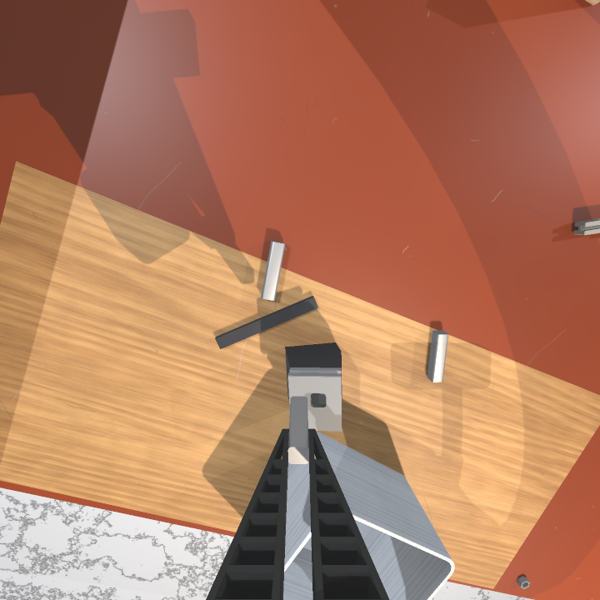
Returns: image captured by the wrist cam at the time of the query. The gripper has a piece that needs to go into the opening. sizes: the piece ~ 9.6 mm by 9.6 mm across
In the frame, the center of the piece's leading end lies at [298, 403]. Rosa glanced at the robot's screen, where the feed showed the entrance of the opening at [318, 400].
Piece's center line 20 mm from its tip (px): [298, 426]
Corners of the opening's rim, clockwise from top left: [310, 393], [326, 393], [326, 407], [310, 407]
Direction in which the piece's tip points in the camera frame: [0.00, -0.31, 0.95]
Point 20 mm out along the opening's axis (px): [316, 418]
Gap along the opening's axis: 23 mm
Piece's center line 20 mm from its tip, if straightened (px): [294, 424]
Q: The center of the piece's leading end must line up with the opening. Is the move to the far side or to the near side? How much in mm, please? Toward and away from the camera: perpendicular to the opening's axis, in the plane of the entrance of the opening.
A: Far side, 10 mm
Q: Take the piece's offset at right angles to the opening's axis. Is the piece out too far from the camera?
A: No
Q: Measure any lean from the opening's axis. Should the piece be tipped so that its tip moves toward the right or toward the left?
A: Its tip should move toward the right.
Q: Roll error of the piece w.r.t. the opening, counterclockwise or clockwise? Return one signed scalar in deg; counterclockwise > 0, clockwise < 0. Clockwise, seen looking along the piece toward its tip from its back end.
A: -2.5
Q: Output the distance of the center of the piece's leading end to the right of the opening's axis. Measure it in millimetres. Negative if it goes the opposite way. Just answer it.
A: -11
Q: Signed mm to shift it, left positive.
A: -11 mm
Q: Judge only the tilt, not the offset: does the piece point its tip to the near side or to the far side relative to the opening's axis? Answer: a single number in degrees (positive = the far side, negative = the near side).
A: -2.1
